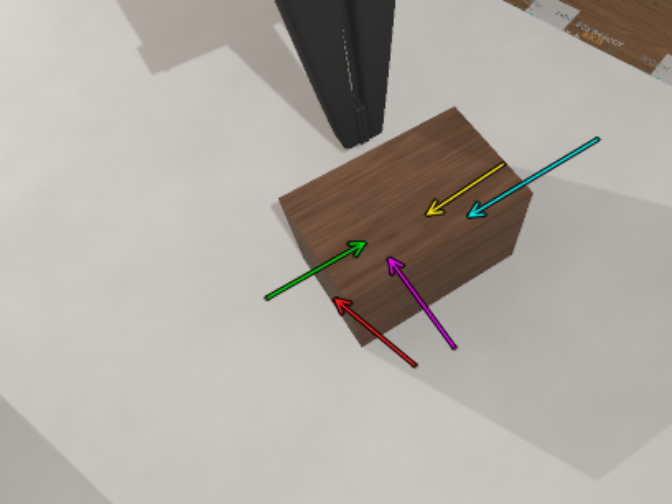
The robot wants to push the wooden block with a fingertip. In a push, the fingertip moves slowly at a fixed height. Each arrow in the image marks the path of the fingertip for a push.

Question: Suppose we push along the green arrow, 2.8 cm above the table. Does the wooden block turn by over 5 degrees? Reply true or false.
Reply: false
